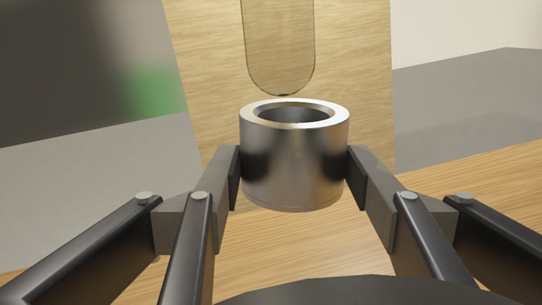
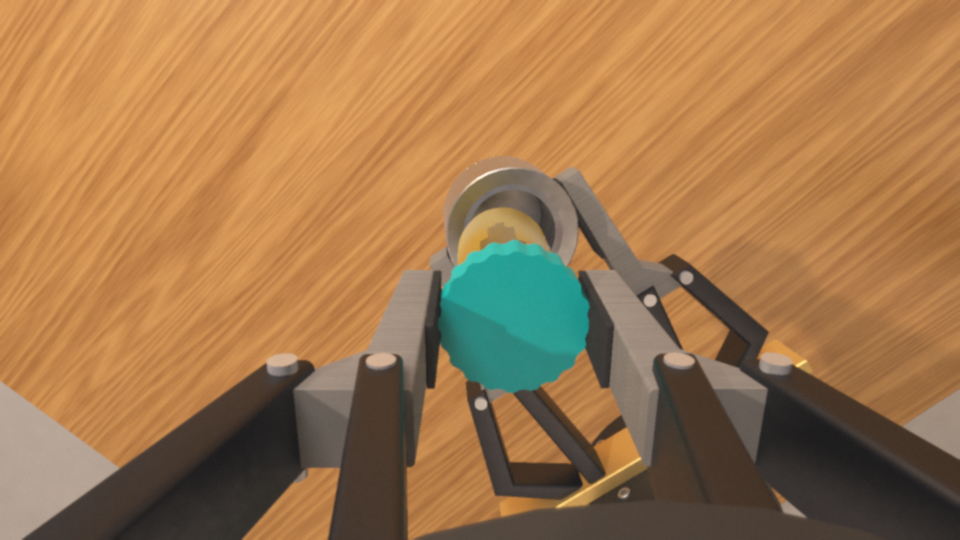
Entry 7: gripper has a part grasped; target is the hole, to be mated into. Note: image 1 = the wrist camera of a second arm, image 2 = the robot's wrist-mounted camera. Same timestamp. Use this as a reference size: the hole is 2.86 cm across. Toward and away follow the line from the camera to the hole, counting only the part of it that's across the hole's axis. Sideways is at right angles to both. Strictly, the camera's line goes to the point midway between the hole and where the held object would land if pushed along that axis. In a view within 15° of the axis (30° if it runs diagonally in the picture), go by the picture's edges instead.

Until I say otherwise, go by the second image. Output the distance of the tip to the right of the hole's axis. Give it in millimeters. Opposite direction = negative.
-4.3
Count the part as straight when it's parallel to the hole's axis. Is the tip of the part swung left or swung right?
It's swung right.
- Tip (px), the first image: (283, 95)
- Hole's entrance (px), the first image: (293, 111)
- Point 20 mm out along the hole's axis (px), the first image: (295, 58)
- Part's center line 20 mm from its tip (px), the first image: (279, 42)
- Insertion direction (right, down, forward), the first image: [0.00, 0.93, 0.38]
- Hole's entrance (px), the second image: (513, 234)
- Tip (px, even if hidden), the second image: (500, 240)
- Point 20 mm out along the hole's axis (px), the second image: (522, 250)
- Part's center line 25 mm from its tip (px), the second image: (504, 265)
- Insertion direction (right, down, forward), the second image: [-0.08, -0.28, 0.96]
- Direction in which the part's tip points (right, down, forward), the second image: [-0.01, -0.32, 0.95]
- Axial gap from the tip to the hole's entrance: 5.8 mm
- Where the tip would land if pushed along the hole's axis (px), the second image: (498, 236)
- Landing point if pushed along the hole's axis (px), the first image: (283, 109)
